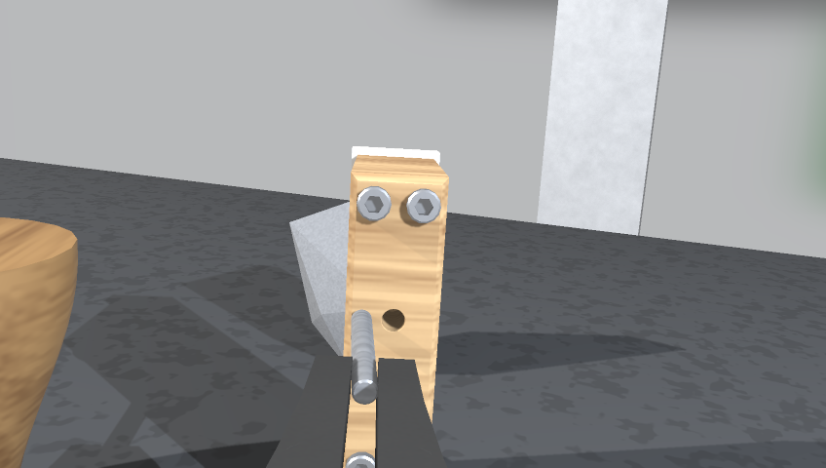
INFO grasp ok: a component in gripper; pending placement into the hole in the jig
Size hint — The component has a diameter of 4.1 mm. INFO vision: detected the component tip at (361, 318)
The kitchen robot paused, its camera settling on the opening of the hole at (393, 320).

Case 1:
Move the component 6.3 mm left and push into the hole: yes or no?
No. That move goes the wrong way. Swing the component's tail end 3° left, pivoting on its tip. Shift the component 6.3 mm right. Then slide it straight in.
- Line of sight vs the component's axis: 20°
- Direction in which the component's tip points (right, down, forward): [-0.10, -0.22, 0.97]
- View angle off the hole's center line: 19°
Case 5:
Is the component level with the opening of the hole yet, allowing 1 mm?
Yes
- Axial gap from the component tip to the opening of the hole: 0.2 mm
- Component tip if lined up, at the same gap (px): (393, 321)
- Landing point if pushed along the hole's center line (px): (361, 318)
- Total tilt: 3°
